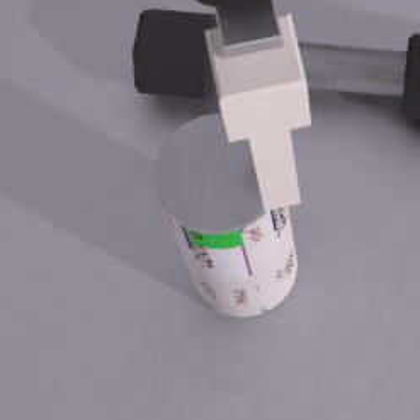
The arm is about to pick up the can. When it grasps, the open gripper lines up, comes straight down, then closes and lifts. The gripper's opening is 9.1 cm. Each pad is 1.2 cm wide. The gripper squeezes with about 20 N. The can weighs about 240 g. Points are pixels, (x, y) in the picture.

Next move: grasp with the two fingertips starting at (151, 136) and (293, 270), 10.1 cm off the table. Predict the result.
It's held firmly, and lifts cleanly.
